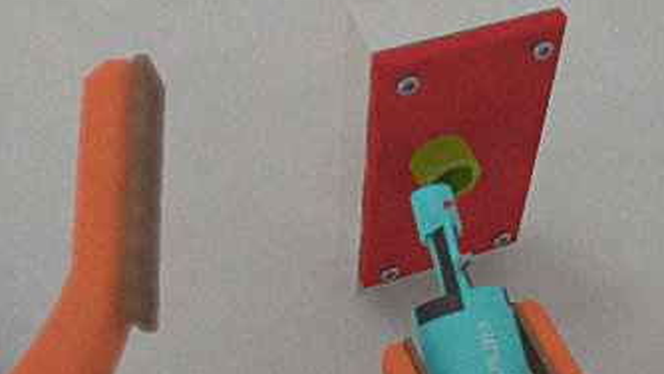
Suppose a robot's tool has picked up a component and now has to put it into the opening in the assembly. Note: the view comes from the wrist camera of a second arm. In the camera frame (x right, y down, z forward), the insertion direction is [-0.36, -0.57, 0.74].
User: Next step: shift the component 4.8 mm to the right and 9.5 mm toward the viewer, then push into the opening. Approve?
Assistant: Not yet. That move goes the wrong way. Tilt the component's rear end 13 deg to the right and 14 deg toward the viewer, pivoting on its leading end. Shift the component 4.8 mm to the right and 9.5 mm away from the viewer. Then guide it straight in.
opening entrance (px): (453, 182)
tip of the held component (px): (430, 192)
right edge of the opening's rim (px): (472, 171)
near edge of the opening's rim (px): (447, 171)
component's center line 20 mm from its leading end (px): (456, 290)
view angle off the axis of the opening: 57 deg
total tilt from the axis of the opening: 19 deg
